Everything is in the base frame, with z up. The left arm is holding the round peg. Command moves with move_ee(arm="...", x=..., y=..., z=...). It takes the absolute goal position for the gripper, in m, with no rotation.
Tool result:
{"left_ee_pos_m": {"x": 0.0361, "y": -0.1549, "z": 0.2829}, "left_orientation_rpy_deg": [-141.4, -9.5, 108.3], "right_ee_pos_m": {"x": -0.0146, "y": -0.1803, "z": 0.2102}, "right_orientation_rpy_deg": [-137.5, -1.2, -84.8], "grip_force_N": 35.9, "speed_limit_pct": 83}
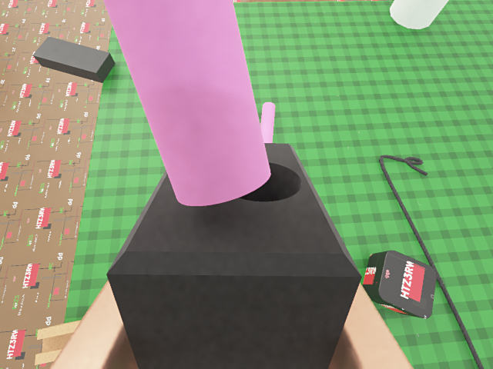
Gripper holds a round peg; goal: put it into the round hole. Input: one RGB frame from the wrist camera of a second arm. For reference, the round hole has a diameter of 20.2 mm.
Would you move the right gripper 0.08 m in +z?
move_ee(arm="right", x=-0.0146, y=-0.1803, z=0.2902)
